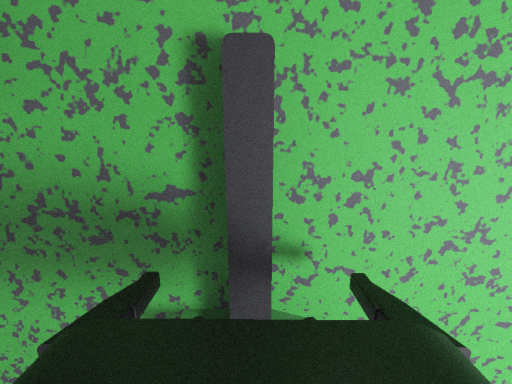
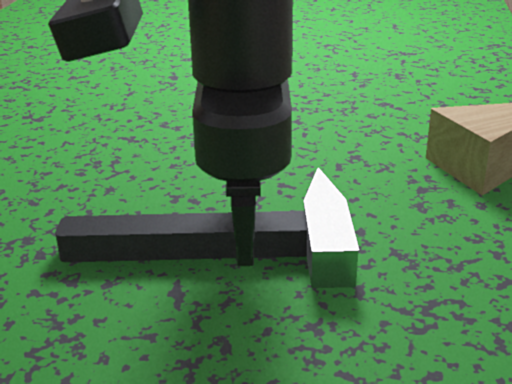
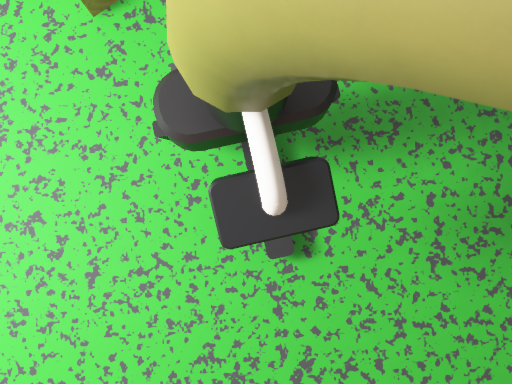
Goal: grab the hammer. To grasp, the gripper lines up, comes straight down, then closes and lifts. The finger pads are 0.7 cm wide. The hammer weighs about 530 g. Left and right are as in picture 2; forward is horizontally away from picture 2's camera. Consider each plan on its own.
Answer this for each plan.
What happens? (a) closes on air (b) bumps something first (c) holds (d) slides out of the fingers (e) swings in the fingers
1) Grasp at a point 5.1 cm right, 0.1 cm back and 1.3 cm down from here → b
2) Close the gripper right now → a
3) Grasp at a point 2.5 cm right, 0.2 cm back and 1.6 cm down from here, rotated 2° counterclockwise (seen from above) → c
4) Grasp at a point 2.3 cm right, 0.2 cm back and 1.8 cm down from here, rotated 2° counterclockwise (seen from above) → c
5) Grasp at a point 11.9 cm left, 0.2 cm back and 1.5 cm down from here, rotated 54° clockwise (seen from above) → d
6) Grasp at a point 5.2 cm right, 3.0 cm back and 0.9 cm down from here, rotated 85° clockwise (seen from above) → c
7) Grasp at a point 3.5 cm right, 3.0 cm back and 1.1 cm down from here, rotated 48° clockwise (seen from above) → e
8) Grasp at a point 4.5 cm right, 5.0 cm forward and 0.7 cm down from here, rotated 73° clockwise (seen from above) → e
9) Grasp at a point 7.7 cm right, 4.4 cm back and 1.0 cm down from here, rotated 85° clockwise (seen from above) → d
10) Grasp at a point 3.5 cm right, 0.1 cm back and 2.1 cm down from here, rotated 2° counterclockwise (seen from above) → c
